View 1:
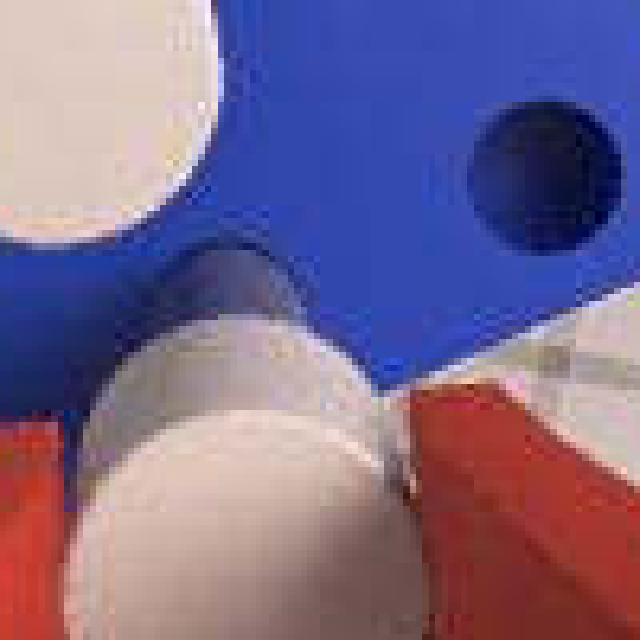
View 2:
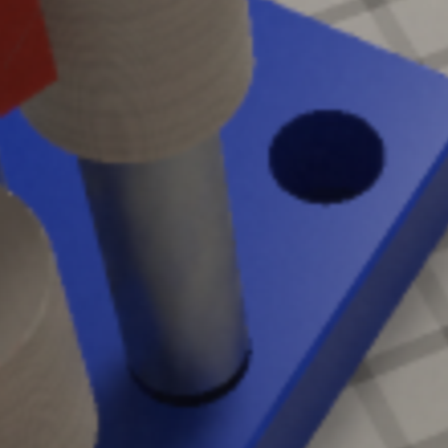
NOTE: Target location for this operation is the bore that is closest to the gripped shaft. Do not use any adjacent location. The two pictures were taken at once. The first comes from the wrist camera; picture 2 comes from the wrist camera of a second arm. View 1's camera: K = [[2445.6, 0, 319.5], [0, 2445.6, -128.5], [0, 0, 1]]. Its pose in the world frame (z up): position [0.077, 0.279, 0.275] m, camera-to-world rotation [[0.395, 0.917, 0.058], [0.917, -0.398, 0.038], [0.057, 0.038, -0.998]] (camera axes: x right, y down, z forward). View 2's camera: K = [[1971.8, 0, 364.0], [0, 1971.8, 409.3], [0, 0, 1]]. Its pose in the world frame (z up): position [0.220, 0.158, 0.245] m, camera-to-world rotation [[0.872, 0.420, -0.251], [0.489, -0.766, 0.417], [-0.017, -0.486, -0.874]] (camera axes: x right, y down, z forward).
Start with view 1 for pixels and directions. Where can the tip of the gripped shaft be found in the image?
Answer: [225, 324]

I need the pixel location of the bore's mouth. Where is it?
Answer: [225, 318]

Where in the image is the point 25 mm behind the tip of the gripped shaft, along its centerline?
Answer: [230, 382]

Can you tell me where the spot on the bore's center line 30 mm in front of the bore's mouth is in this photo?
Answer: [231, 389]

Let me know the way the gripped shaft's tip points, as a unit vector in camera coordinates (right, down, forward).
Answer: [-0.06, -0.03, 1.00]

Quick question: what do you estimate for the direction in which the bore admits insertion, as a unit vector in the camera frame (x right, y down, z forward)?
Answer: [-0.06, -0.04, 1.00]

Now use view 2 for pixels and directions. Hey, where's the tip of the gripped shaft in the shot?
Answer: [186, 341]

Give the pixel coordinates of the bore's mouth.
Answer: [189, 353]

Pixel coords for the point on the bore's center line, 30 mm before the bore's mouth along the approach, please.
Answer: [165, 224]

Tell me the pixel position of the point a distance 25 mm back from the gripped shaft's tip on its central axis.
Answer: [165, 233]

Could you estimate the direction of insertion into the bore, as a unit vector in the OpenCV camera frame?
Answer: [0.02, 0.49, 0.87]

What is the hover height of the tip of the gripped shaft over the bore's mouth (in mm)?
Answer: 3

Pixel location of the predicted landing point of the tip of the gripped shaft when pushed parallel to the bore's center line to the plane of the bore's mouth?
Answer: [188, 353]

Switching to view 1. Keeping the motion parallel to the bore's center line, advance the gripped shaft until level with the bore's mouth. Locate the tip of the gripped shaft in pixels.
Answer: [225, 317]

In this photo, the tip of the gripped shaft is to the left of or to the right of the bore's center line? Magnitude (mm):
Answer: 0 mm

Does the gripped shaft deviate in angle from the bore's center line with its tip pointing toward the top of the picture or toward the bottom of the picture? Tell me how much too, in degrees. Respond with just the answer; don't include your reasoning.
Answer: 0°

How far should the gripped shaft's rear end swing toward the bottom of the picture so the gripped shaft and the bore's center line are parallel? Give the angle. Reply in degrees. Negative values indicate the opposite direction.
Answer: 0

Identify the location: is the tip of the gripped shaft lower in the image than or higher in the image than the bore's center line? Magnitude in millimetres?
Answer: 0 mm
